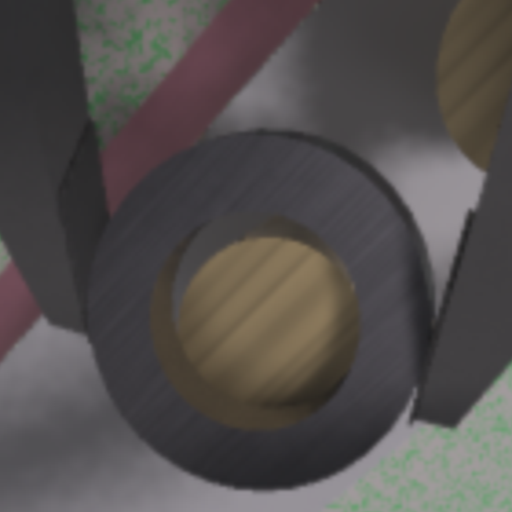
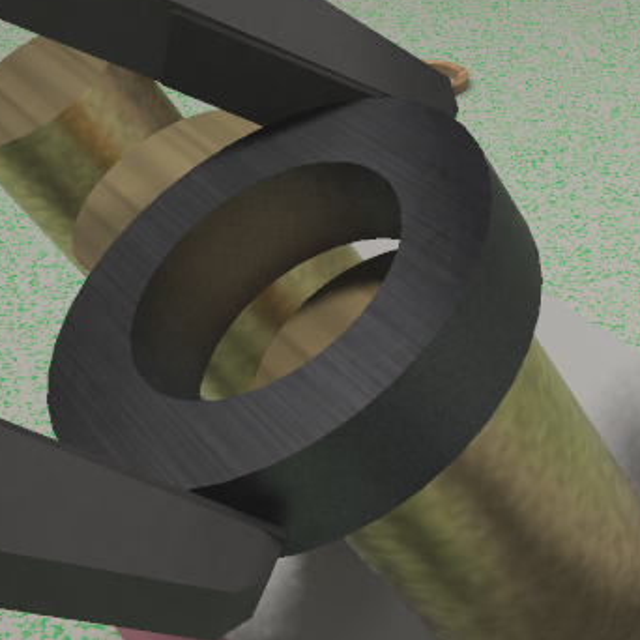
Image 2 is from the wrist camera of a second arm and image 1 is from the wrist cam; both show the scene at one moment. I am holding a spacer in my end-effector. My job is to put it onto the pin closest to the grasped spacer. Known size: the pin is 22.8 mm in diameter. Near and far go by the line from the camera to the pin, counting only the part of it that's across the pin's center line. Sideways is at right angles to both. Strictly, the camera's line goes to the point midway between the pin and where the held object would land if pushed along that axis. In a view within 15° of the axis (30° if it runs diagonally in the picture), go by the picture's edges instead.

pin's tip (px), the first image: (269, 338)
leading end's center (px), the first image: (269, 308)
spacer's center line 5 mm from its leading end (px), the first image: (261, 317)
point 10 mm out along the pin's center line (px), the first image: (252, 358)
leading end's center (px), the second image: (325, 349)
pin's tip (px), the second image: (376, 353)
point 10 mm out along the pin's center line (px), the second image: (314, 273)
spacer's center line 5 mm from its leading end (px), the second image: (294, 310)
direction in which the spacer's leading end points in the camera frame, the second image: [0.39, 0.69, 0.61]
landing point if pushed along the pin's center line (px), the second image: (334, 360)
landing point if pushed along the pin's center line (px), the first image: (272, 305)
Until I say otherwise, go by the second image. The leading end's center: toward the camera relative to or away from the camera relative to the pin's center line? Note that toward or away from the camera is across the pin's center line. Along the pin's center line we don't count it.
away
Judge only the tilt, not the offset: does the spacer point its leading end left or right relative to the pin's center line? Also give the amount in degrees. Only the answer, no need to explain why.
0 deg
